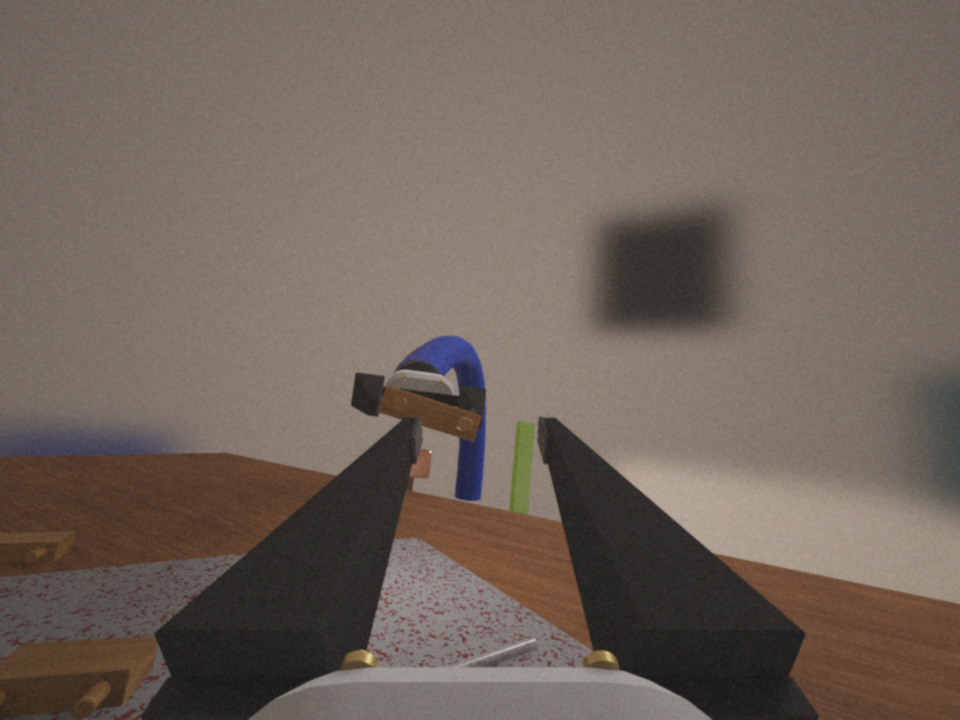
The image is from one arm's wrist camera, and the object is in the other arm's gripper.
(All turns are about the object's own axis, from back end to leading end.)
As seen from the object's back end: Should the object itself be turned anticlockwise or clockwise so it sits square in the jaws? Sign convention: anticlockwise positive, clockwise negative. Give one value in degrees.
-11
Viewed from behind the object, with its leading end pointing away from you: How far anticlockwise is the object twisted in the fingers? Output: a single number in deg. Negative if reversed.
11
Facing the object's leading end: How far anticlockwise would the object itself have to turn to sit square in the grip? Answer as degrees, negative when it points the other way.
11
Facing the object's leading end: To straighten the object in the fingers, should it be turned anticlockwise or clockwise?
Anticlockwise
